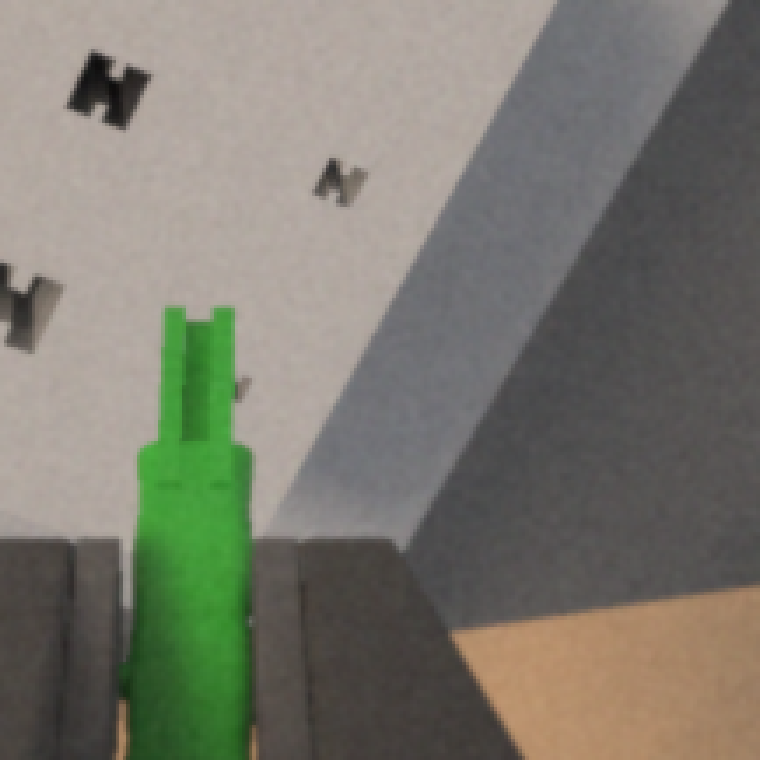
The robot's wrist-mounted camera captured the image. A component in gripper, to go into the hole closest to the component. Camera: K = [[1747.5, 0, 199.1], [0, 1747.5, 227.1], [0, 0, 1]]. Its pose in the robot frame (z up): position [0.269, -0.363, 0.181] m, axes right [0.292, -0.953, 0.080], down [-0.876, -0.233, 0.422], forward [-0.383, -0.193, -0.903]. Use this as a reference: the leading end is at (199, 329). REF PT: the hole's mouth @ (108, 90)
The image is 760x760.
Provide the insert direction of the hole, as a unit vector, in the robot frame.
[0.00, 0.00, -1.00]

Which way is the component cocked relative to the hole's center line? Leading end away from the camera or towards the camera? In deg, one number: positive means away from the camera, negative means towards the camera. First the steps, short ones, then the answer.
If it were straight, the component would be seen about 29° from end-on
It's seen about 45° from end-on
Its tail end leans 45 - 29 = 16° away from the camera, so its leading end points towards the camera
Answer: -16

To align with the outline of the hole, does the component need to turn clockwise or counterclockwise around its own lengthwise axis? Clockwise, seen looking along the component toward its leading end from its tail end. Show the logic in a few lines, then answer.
Across its leading end, its midline runs from (164, 329) to (233, 330)
Matched to the hole, that would run from (167, 319) to (230, 340)
So it's rolled about 25° counterclockwise
Answer: Clockwise

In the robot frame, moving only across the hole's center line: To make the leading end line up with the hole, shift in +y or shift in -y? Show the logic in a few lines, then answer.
Move right ≈ -3.6 mm, along [0.39, -0.92, 0.00]
Move away from the camera ≈ -4.8 mm, along [-0.92, -0.39, 0.00]
y: -3.6 × -0.92 + -4.8 × -0.39 = 5.2 mm
Answer: +y

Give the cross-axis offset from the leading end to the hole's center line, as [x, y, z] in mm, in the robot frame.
[3.0, 5.2, 0.0]

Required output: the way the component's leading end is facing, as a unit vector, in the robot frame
[0.30, -0.01, -0.95]

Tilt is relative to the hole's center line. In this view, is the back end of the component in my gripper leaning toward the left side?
Yes

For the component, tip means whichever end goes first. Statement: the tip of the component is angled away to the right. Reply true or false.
true

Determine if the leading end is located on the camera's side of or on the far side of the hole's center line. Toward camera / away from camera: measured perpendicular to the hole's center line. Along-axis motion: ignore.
Far side

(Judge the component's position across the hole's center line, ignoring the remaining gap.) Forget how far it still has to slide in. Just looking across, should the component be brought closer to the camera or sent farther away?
closer

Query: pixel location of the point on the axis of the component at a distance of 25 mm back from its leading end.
(189, 720)

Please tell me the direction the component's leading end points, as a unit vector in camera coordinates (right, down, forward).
[0.02, -0.66, 0.75]

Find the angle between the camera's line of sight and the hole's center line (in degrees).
21°

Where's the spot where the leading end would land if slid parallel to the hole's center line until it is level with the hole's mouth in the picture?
(168, 148)

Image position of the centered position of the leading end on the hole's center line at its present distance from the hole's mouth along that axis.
(124, 262)

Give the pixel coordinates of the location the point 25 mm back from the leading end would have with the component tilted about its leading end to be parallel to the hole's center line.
(245, 606)

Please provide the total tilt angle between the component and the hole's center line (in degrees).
17°
